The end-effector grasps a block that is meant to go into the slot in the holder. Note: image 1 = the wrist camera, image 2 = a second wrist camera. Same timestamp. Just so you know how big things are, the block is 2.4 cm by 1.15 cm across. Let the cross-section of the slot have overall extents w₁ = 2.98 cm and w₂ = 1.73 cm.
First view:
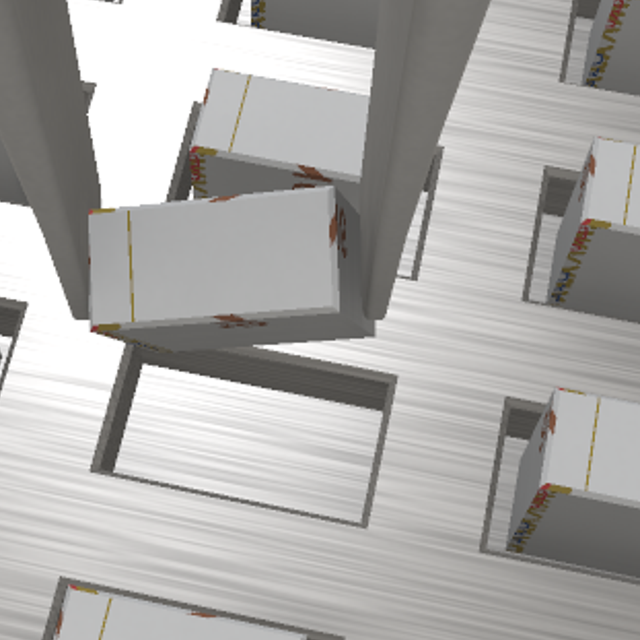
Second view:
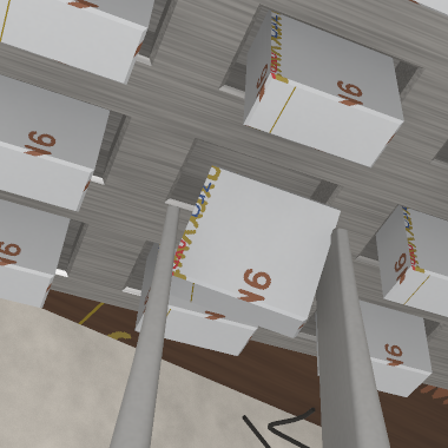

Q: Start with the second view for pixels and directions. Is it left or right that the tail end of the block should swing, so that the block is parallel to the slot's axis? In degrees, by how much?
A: 17° right
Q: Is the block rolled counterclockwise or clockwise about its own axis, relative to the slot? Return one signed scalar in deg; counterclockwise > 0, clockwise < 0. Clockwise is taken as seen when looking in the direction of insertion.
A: 12
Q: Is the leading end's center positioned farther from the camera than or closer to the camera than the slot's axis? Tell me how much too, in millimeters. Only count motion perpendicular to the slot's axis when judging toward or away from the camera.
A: 9.9 mm closer
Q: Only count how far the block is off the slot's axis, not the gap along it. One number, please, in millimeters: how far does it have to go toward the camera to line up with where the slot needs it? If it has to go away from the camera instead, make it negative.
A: -9.9 mm
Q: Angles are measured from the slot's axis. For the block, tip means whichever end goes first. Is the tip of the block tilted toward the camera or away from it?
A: toward
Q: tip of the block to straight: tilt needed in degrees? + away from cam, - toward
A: +18°
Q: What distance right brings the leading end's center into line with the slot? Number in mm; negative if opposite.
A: -3.8
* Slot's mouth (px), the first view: (245, 422)
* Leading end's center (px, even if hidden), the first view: (263, 292)
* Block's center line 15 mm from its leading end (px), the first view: (227, 270)
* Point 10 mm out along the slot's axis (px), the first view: (244, 385)
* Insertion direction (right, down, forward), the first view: [0.00, 0.35, 0.94]
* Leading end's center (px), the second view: (272, 199)
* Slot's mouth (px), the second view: (253, 194)
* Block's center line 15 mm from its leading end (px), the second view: (246, 272)
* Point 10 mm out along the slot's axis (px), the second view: (251, 231)
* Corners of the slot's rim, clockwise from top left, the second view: (197, 142), (338, 188), (302, 241), (169, 201)
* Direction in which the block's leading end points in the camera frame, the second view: [0.29, -0.83, 0.47]
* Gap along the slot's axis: 11.2 mm
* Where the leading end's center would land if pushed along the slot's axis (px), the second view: (273, 158)
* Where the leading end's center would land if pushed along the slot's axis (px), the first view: (264, 339)
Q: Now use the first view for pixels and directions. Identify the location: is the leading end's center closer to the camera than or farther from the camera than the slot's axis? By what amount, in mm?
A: 10.4 mm farther
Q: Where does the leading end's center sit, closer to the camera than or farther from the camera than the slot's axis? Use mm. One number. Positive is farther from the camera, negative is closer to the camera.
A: 10.4
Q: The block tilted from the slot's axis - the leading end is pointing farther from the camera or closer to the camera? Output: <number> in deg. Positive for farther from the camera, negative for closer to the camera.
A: 20
